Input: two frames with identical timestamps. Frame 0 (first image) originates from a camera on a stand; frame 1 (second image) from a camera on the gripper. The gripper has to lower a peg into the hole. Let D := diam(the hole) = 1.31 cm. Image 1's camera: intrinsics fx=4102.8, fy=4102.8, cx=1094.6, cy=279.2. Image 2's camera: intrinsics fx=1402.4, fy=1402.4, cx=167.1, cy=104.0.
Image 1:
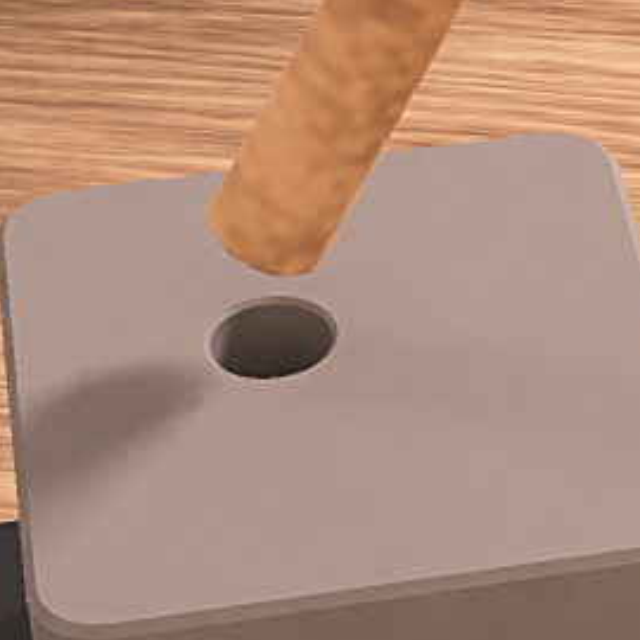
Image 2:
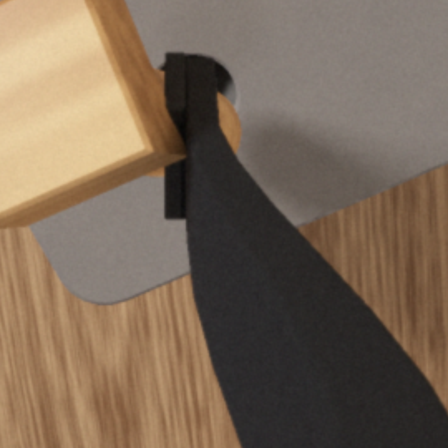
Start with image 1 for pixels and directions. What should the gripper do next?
Tilt the peg's rear end 30° to the left and 3° nearer to the camera, pivoting on its tip. Then push it straight in.
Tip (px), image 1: (259, 244)
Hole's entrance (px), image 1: (270, 337)
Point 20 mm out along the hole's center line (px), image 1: (254, 187)
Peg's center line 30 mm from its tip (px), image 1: (383, 19)
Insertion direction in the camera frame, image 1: [-0.04, 0.79, 0.61]
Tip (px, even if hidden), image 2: (197, 132)
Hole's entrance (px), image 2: (192, 97)
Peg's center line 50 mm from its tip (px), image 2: (105, 114)
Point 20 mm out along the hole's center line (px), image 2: (199, 154)
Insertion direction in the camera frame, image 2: [-0.03, -0.39, 0.92]
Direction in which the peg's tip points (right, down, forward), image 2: [0.22, 0.06, 0.97]
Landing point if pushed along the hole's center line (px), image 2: (193, 97)
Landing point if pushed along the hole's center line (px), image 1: (269, 337)
